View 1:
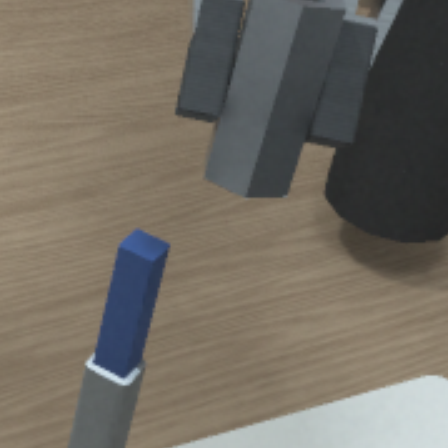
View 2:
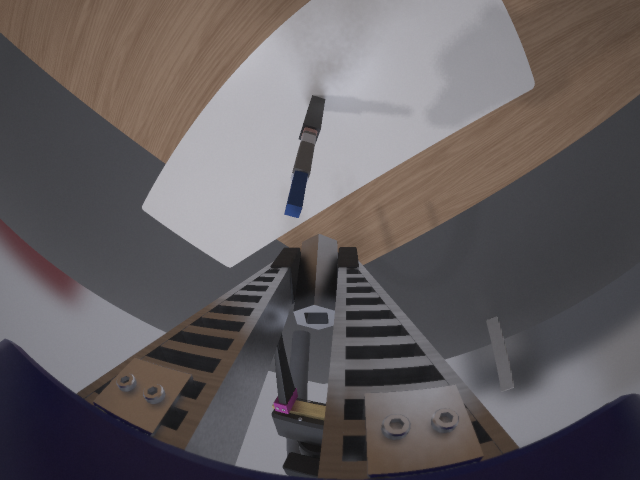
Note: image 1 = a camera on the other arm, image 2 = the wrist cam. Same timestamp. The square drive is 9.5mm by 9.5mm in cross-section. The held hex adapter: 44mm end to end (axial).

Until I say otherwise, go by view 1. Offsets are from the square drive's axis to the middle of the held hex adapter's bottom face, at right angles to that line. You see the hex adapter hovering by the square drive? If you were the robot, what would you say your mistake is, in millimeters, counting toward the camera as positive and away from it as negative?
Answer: +2.8 mm
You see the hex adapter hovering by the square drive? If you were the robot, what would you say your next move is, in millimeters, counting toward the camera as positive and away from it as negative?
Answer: -2.8 mm
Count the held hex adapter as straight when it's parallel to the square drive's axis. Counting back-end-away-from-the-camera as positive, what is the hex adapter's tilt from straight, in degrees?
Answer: 6 degrees
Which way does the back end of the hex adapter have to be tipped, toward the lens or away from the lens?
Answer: Toward the lens
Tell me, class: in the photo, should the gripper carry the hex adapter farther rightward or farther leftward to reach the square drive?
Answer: It should carry it farther leftward.
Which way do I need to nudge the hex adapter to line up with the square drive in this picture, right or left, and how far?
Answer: Left, 18.1 mm
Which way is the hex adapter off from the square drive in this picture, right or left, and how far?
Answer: Right, 18.1 mm
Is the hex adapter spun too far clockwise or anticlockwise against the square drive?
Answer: anticlockwise
